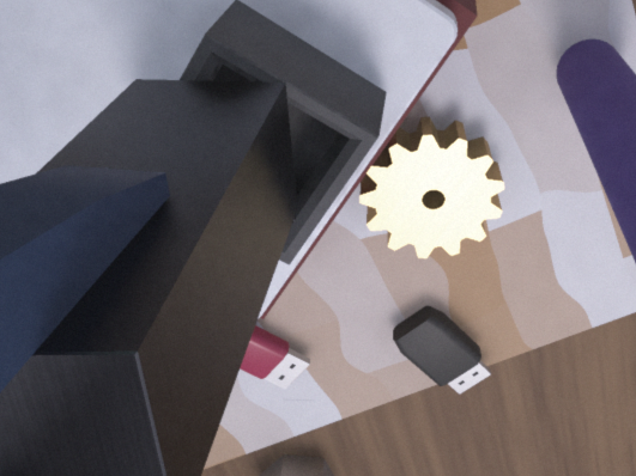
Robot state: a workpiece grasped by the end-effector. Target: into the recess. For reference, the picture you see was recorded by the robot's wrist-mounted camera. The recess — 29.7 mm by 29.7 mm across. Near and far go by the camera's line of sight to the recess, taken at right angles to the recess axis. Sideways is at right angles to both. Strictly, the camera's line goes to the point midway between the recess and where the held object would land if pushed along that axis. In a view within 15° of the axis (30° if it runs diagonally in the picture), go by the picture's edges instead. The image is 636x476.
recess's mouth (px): (250, 159)
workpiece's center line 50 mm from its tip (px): (134, 283)
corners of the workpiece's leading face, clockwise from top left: (136, 78), (285, 82), (297, 207), (160, 206)
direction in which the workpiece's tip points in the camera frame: [-0.08, -0.48, 0.87]
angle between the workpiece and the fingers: 7.4 deg
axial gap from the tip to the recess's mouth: 1.3 mm
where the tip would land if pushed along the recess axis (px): (222, 143)
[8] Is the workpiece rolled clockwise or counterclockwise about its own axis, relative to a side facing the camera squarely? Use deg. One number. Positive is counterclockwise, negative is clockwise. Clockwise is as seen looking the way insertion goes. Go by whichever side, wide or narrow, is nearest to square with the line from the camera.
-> 34.2
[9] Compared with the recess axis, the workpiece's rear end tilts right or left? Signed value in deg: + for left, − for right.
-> 0.9
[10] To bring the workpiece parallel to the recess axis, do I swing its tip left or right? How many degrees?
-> left, 0.9 deg
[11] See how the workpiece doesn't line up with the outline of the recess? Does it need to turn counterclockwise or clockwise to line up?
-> clockwise
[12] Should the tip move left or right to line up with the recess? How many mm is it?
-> right, 6.3 mm
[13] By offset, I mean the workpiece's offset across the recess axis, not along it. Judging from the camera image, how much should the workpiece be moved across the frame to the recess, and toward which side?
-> 6.3 mm toward the right
